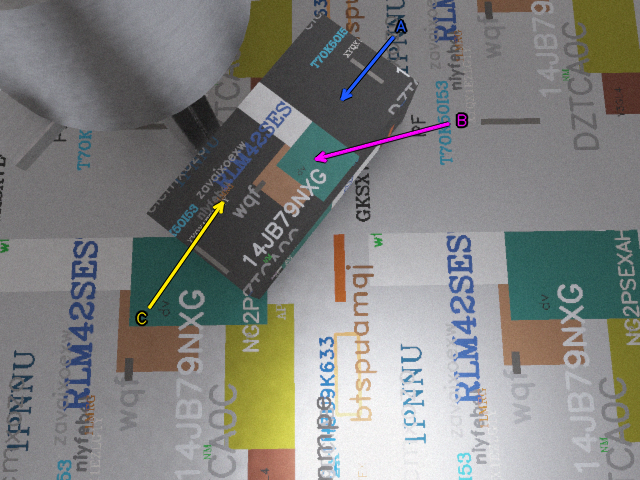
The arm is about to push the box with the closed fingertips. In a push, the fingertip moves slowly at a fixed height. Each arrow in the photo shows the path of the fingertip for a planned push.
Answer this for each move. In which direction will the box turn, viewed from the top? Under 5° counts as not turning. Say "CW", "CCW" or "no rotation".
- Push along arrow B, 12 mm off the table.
CCW
